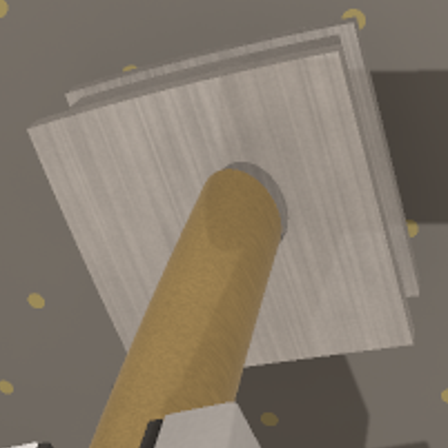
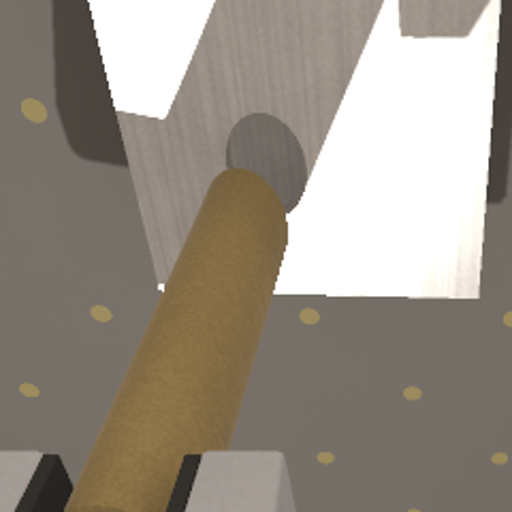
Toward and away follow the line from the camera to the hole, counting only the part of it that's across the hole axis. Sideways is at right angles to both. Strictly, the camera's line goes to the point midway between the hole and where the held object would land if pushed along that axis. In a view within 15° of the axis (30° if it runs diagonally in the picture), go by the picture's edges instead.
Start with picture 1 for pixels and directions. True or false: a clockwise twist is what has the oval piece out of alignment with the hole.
False

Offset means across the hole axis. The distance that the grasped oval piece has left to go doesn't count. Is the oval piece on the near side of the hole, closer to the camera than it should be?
Yes

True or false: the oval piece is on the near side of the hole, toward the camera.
True

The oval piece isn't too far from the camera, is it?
No, it isn't.

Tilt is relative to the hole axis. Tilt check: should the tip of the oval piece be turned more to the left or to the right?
right
